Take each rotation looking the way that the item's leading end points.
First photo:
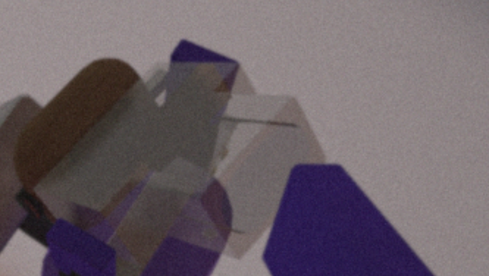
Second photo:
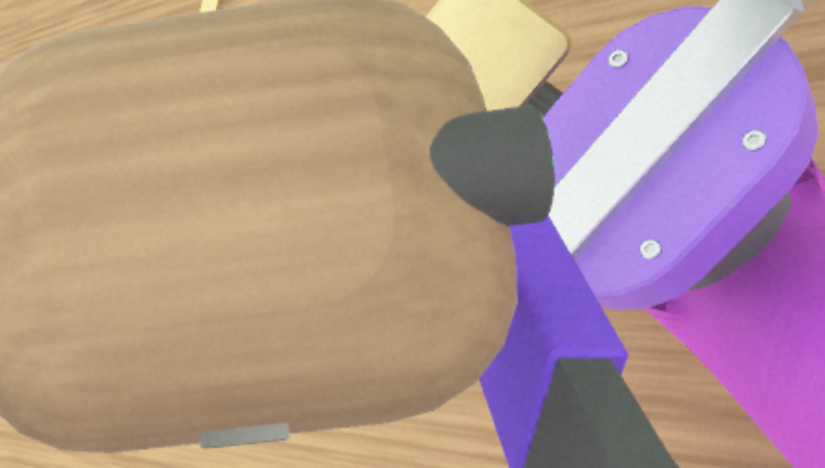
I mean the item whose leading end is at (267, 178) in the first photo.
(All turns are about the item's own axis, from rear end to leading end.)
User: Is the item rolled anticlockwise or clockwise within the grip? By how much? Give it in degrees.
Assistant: anticlockwise, 7°
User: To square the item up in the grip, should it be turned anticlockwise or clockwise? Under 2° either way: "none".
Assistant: clockwise
